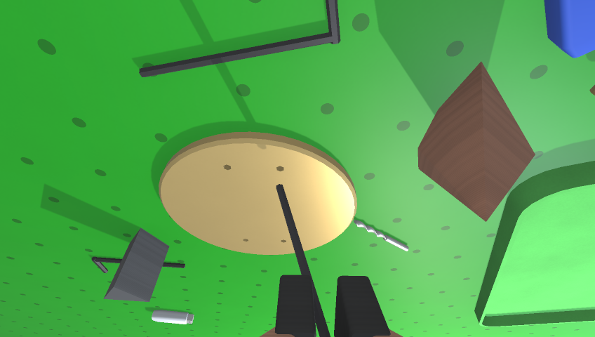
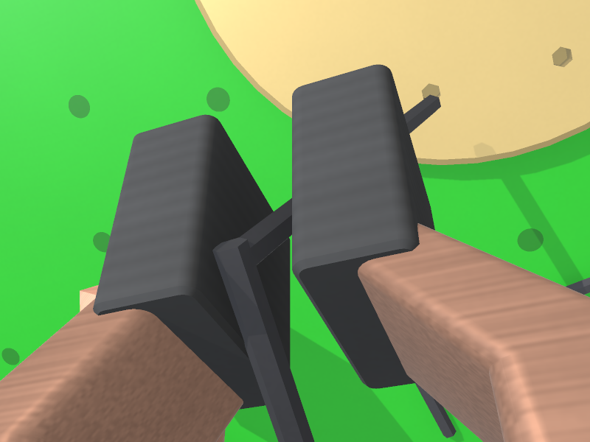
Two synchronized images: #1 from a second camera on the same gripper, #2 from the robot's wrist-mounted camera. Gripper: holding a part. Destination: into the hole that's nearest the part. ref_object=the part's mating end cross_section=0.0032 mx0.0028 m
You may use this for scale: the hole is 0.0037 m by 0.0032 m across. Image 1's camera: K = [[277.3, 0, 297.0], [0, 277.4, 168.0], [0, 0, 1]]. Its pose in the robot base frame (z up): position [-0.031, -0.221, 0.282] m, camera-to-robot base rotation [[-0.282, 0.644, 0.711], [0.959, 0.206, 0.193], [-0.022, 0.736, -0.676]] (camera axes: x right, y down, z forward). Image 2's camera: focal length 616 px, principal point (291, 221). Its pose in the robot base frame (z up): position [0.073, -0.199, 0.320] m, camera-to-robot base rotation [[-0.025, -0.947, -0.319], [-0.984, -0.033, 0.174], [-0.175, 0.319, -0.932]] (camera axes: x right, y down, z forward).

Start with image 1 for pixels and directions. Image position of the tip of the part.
(279, 186)

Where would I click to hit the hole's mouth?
(280, 168)

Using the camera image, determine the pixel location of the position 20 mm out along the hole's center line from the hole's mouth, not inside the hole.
(276, 206)

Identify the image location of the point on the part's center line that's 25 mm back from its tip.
(295, 238)

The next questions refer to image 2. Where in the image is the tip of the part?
(432, 103)

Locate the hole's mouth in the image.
(431, 93)

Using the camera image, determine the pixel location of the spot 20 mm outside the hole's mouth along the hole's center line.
(435, 108)

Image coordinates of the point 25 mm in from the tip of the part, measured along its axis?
(386, 140)

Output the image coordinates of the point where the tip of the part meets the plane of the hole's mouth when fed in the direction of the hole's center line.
(430, 95)

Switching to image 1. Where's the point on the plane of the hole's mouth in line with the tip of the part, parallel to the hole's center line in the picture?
(280, 168)

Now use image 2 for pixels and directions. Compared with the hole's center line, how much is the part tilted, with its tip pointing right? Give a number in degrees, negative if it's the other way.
16

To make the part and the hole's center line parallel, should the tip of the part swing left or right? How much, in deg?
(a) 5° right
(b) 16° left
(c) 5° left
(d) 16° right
b

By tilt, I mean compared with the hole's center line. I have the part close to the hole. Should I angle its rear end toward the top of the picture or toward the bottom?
Top

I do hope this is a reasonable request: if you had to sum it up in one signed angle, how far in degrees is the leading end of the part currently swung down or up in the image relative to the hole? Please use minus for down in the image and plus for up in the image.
+5°

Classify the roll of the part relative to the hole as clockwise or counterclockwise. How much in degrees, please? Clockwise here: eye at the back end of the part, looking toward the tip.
0°

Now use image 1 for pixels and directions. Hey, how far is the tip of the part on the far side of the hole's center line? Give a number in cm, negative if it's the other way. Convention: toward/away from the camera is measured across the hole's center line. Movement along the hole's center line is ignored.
-0.05

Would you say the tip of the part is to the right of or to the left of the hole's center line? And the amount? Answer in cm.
Right, 0.02 cm

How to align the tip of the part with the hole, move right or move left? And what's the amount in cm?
Left, 0.02 cm
